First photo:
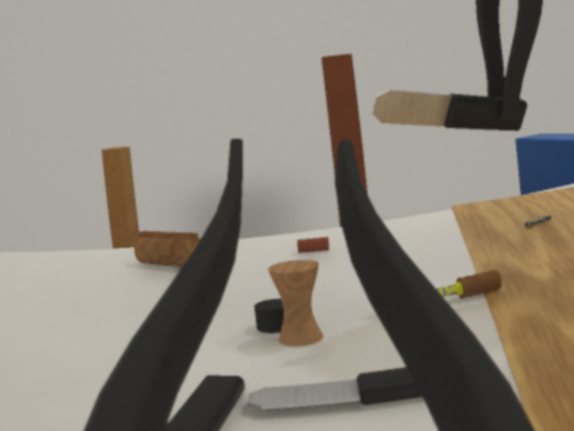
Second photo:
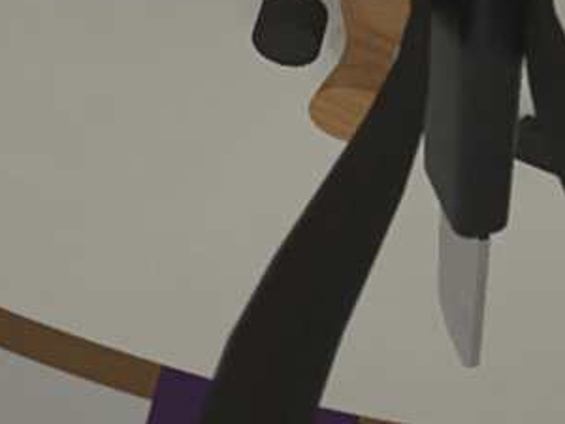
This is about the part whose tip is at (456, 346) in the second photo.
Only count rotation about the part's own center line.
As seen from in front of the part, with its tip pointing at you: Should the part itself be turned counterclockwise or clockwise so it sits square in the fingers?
Counterclockwise

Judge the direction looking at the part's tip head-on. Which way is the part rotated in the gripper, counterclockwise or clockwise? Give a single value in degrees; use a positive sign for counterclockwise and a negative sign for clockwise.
-18

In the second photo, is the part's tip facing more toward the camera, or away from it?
Away
